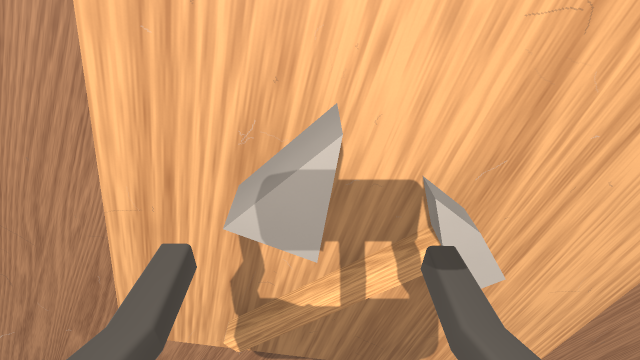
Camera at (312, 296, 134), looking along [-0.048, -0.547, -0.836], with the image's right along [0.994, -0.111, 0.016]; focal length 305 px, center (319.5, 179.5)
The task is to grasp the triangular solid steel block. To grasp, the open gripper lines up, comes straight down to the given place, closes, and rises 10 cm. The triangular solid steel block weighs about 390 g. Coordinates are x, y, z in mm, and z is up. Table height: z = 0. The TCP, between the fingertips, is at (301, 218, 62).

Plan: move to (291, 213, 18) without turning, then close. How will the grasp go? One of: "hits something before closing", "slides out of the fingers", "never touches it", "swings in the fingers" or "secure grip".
secure grip

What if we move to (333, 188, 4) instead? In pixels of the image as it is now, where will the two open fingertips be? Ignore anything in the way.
(305, 208) and (446, 210)

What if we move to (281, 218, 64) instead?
(136, 265) and (367, 267)

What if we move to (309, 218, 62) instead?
(217, 254) and (447, 256)

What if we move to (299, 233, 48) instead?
(187, 197) and (409, 200)
